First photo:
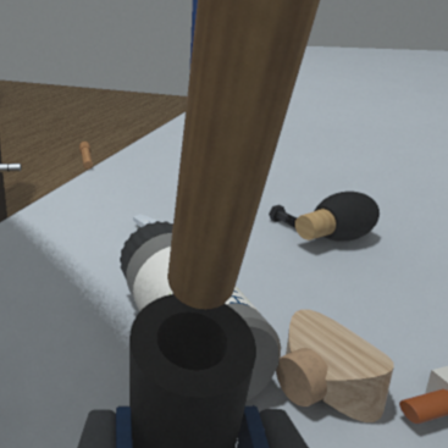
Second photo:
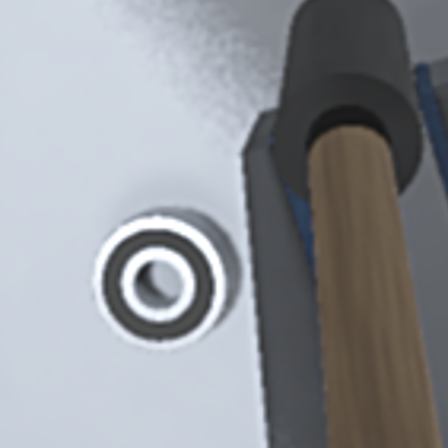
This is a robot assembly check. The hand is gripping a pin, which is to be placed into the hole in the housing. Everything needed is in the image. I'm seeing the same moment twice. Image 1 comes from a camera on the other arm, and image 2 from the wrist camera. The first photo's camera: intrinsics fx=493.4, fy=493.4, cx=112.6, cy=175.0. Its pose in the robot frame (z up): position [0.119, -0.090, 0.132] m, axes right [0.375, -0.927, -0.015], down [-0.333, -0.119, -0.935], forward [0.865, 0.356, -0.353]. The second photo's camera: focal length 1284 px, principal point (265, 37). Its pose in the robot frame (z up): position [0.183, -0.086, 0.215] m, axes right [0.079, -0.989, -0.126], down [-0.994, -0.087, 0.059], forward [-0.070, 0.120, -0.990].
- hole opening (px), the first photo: (191, 339)
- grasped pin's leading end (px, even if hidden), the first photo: (200, 283)
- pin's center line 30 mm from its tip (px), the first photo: (249, 35)
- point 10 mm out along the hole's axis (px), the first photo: (198, 276)
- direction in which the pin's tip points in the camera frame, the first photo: [0.02, 0.70, 0.71]
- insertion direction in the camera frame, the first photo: [0.02, 0.83, 0.55]
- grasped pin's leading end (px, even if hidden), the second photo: (349, 156)
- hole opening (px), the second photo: (348, 144)
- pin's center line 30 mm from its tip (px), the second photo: (378, 393)
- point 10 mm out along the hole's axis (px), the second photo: (348, 184)
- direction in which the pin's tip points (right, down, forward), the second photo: [-0.01, -0.46, 0.89]
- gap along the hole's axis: 7.5 mm
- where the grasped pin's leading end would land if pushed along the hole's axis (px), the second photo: (348, 128)
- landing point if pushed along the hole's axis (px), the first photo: (195, 328)
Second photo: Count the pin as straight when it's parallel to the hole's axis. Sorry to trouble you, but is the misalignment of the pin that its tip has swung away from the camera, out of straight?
No
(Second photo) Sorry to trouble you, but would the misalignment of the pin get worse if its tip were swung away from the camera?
No
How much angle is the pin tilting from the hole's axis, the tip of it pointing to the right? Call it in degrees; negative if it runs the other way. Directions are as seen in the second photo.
-3
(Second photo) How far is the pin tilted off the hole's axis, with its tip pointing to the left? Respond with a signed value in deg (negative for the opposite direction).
3
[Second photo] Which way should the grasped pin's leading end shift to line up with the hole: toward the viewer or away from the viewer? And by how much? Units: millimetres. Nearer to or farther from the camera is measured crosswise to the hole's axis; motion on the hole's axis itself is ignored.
away, 1.7 mm
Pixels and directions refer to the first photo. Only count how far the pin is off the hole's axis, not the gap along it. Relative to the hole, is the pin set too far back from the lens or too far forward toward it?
Too far back from the lens, 1.6 mm.
